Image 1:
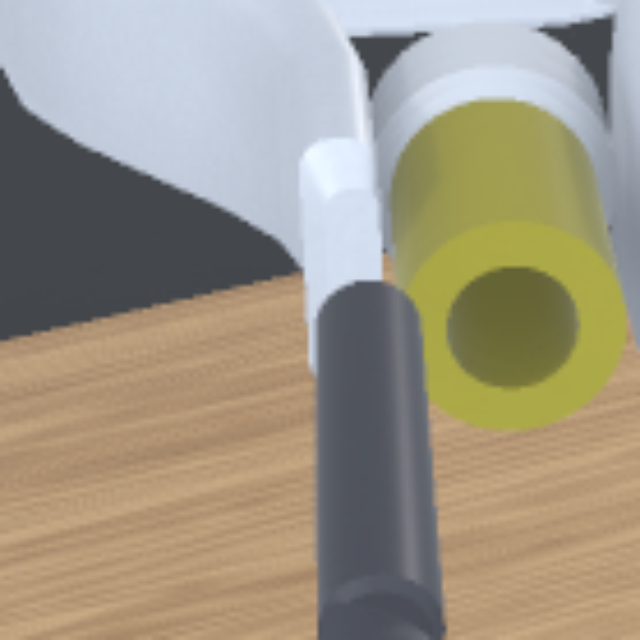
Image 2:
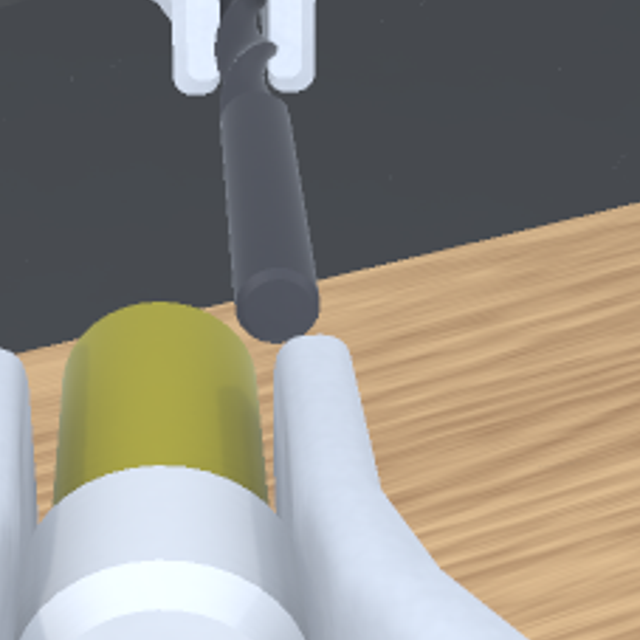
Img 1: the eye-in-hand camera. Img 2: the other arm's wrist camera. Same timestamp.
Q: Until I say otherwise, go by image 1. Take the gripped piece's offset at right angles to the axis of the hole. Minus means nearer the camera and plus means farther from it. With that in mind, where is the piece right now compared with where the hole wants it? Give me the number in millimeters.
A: -3.5 mm

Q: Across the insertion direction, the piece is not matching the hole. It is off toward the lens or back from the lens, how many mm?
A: Toward the lens, 3.5 mm.
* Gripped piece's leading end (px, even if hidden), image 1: (368, 325)
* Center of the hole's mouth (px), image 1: (512, 328)
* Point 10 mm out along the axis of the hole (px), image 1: (523, 400)
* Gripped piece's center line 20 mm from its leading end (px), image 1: (375, 484)
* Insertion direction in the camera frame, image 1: [-0.02, -0.51, 0.86]
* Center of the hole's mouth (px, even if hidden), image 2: (159, 387)
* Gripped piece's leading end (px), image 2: (278, 310)
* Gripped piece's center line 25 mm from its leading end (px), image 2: (260, 169)
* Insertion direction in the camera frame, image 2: [0.00, 0.46, -0.89]
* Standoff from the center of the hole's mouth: 5.3 mm
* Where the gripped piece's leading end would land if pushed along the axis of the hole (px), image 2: (282, 346)
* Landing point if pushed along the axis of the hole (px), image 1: (366, 288)

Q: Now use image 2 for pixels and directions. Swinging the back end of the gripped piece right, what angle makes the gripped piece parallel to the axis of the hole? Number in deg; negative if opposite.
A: 0
